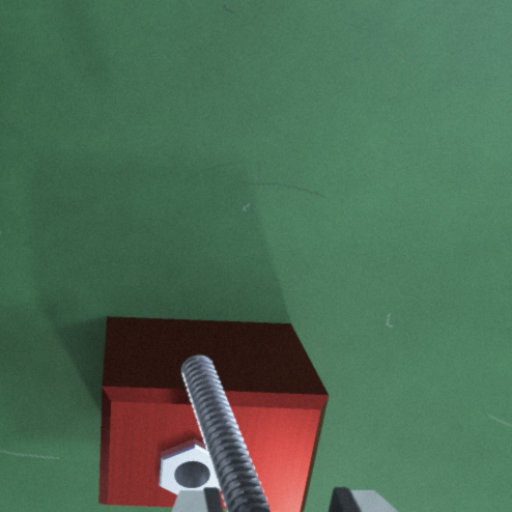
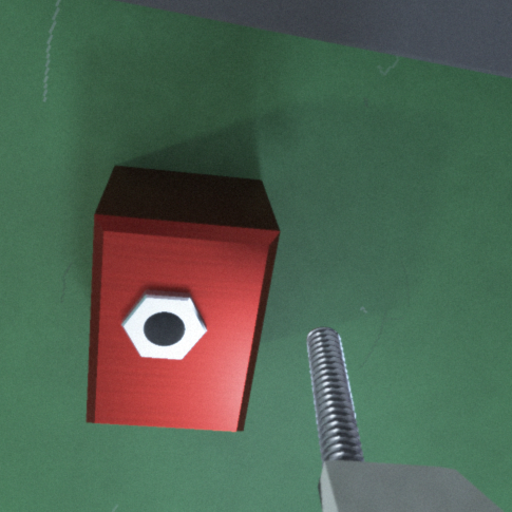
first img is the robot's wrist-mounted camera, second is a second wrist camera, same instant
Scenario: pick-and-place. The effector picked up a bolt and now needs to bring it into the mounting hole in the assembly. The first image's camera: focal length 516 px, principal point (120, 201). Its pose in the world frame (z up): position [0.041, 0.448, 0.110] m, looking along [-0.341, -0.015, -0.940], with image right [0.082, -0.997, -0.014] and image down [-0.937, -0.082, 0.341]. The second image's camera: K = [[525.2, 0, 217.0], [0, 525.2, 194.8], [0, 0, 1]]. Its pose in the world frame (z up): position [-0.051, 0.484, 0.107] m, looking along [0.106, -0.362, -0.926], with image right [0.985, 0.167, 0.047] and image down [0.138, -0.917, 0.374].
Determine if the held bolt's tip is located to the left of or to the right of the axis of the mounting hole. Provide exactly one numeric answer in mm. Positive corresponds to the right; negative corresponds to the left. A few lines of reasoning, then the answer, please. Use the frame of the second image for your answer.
Tip at (322, 337), mounting hole at (164, 329)
Gap along the axis ≈ 1.5 mm
Pushed straight in, it lands at (320, 332)
Its miss has a component of 154.3 px to the right
Scale that way ≈ 5.6 px/mm
Offset = 154.3 / 5.6 = 27.6 mm
Answer: 27.6

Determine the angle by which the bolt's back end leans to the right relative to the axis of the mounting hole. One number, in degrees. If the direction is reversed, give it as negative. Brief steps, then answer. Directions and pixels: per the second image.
Tip at (322, 337)
20 mm back along its center line: (339, 438)
If it were straight, that would be at (355, 425)
The difference has a component of 16.9 px to the left
At about 6.99 px/mm, that's 16.9 / 6.99 = 2.4 mm
Its back end leans asin(2.4 / 20) = 7° that way, so its tip points to the right
Answer: -7

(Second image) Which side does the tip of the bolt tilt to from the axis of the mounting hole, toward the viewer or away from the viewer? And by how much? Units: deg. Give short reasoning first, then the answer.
If it were straight, the bolt would be seen about 39° from end-on
It's seen about 45° from end-on
Its back end leans 45 - 39 = 6° away from the viewer, so its tip points toward the viewer
Answer: toward, 6°

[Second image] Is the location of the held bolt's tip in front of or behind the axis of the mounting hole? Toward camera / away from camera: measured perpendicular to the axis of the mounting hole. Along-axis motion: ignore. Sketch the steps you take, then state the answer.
The second image: tip at (322, 337), mounting hole at (164, 329)
The first image: tip at (196, 366), mounting hole at (192, 474)
Let g be the gap along the axis, d the offset away from the second image's camera, and s the offset to the right in the second image
s ≈ 27.5 mm
In the second image it looks 0.0 mm out along the axis: 0.59 g + 0.78 d - 0.19 s = 0.0
In the first image it looks -17.5 mm out along the axis: 0.74 g - 0.05 d - 0.67 s = -17.5
Solving: g = 1.6 mm, d = 5.5 mm
Answer: behind
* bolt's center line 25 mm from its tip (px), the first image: (242, 491)
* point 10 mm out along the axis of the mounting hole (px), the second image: (161, 367)
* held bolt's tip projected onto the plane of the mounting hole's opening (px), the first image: (195, 361)
